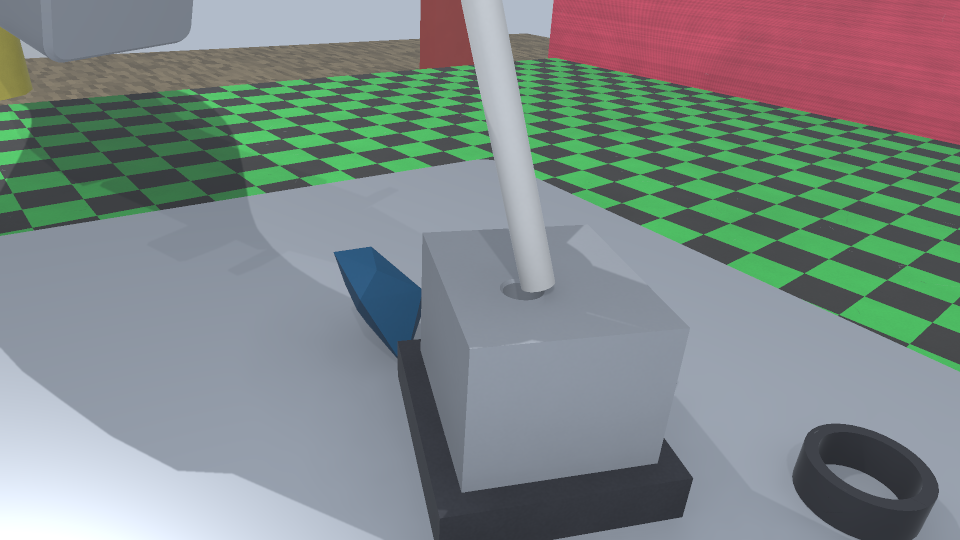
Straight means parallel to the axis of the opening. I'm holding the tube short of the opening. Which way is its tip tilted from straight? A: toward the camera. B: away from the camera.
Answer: A
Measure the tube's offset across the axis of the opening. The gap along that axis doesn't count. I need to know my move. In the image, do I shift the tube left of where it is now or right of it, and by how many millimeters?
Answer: Left of it, 3.4 mm
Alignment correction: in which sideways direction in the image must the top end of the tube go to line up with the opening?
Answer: Right
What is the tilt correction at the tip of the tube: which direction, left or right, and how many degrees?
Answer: Left, 16°
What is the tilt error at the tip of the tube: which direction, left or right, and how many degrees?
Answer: Right, 16°
